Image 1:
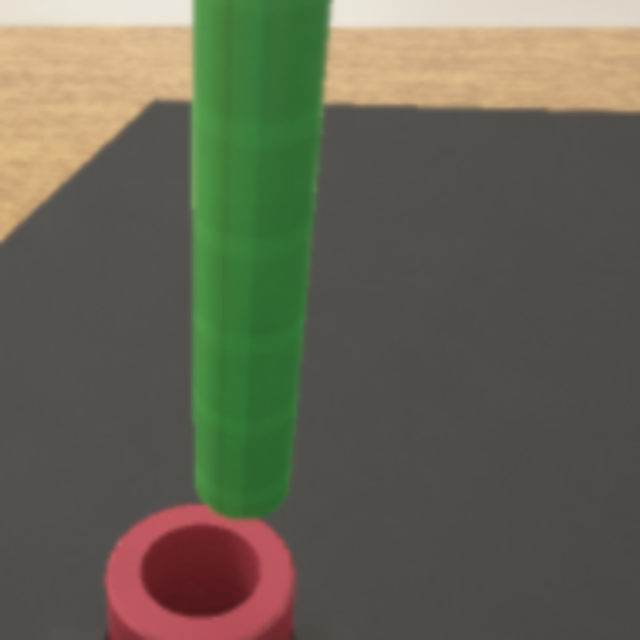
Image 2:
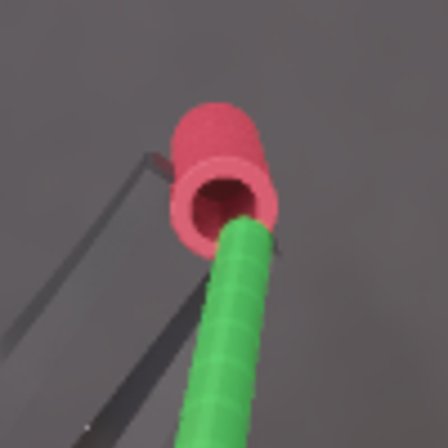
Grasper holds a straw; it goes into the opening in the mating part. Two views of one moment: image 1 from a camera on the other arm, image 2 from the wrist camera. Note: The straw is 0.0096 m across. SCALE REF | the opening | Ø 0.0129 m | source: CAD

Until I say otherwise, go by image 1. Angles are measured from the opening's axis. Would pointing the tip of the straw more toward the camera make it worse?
No

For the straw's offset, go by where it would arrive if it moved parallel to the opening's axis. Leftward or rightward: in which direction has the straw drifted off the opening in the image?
Rightward

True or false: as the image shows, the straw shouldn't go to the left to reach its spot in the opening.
False
